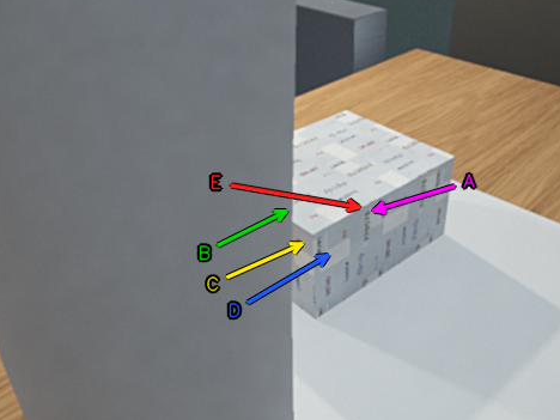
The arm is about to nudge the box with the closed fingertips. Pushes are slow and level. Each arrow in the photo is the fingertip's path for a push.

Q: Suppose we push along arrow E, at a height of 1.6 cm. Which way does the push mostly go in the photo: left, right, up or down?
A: right

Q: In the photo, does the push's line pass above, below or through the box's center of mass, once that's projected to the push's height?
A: Above it

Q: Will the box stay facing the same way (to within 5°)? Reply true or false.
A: false
